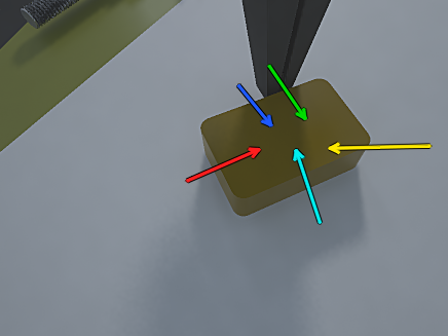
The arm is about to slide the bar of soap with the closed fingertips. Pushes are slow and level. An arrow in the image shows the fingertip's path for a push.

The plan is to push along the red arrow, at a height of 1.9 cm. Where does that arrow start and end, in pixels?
From [187, 180] to [258, 149]

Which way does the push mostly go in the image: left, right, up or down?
right

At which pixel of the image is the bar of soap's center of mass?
[282, 144]

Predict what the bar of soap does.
It slides along with almost no turn.
